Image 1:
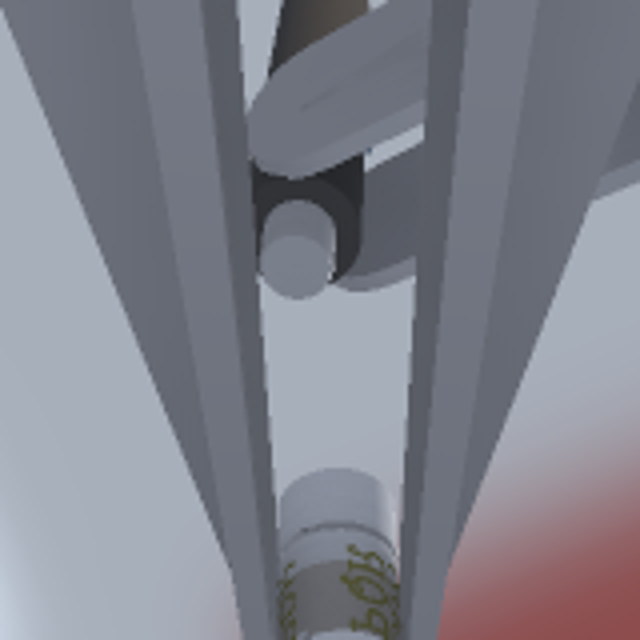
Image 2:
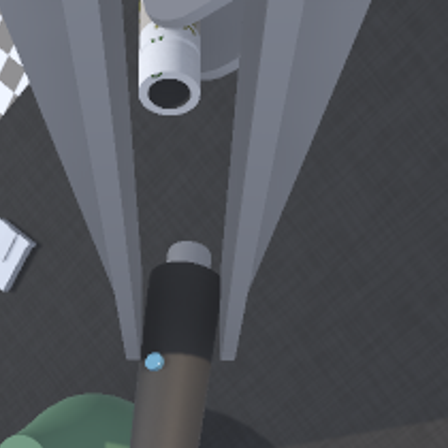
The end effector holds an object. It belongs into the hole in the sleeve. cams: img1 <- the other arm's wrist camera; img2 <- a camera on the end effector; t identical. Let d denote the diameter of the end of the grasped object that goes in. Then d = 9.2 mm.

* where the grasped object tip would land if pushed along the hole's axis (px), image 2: (190, 100)
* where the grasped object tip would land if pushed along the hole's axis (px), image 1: (300, 491)
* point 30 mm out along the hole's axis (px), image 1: (329, 327)
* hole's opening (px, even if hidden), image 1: (336, 511)
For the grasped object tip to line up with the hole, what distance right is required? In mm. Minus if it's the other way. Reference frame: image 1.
3.9
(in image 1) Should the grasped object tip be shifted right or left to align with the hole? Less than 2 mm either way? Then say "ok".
right
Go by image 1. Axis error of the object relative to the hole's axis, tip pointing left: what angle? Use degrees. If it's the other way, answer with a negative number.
5
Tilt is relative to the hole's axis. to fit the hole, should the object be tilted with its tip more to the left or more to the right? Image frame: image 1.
right
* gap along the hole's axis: 36.8 mm
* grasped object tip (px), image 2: (189, 253)
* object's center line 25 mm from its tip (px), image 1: (309, 152)
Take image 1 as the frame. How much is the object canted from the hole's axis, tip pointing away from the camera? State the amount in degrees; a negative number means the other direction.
-5
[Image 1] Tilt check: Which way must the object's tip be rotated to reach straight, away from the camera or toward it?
The tip must be rotated 5° away from the camera.
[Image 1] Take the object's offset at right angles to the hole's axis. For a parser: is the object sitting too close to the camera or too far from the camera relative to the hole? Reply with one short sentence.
It is too close to the camera.
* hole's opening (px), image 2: (169, 94)
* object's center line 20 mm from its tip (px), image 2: (178, 339)
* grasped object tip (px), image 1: (296, 268)
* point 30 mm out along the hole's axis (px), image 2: (167, 218)
